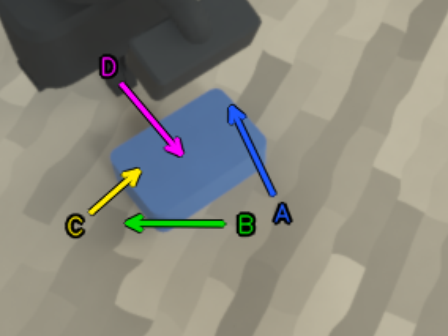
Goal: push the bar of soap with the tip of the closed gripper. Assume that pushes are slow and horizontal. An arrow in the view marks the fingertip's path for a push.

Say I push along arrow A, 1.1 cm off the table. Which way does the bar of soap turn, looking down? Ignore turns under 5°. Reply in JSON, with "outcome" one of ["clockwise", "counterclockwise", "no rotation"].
{"outcome": "counterclockwise"}
